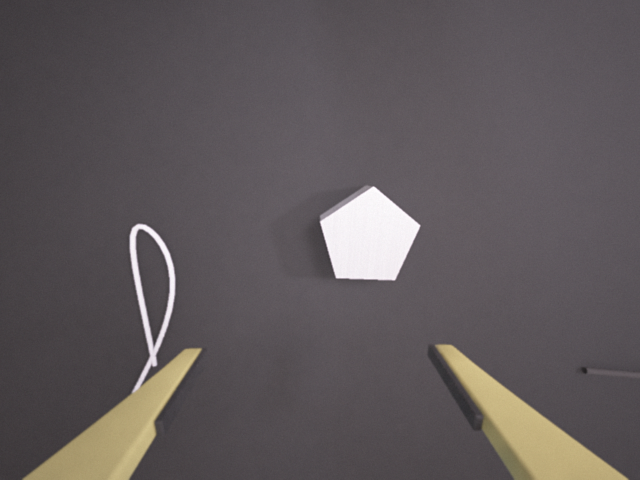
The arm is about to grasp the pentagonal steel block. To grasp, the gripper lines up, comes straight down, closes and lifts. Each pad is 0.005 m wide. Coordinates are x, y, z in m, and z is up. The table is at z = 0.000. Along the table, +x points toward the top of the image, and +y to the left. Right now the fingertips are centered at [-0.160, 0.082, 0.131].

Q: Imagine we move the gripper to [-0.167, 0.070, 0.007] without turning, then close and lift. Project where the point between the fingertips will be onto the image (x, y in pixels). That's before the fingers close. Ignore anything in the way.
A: [332, 263]

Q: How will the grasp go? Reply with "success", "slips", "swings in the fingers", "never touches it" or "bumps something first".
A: bumps something first

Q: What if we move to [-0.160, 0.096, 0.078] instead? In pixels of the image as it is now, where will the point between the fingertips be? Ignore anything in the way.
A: [294, 292]

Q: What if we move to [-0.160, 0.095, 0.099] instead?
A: [292, 310]

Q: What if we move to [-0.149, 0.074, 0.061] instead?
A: [330, 263]

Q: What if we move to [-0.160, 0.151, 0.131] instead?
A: [135, 352]
